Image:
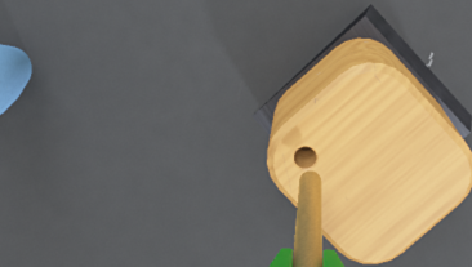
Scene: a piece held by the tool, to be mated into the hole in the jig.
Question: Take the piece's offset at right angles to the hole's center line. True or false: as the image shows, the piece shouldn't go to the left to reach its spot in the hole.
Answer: False
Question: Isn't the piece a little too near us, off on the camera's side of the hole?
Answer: No
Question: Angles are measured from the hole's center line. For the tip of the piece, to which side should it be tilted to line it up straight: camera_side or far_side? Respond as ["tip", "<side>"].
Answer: ["tip", "camera_side"]
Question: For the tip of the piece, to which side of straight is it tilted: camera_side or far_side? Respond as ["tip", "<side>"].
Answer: ["tip", "far_side"]
